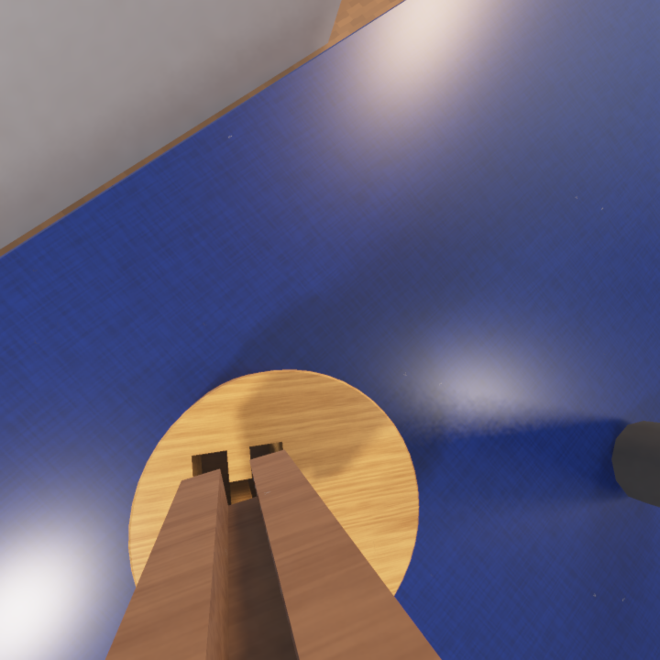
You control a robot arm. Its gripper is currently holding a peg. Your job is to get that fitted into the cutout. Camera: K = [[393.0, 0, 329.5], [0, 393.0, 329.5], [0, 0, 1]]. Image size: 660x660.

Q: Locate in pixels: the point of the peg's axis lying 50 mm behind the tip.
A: (254, 582)
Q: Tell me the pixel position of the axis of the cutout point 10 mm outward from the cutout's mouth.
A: (243, 500)
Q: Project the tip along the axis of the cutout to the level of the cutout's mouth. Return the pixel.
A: (242, 494)
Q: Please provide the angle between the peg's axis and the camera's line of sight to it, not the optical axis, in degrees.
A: 19°
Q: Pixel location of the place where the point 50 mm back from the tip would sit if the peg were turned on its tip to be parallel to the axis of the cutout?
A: (257, 578)
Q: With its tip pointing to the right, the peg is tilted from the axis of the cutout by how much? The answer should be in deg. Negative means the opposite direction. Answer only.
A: 1
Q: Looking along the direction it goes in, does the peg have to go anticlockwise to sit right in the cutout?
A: No
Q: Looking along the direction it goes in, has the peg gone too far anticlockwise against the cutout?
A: Yes
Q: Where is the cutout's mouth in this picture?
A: (242, 494)
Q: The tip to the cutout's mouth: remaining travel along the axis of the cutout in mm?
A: 29.2 mm
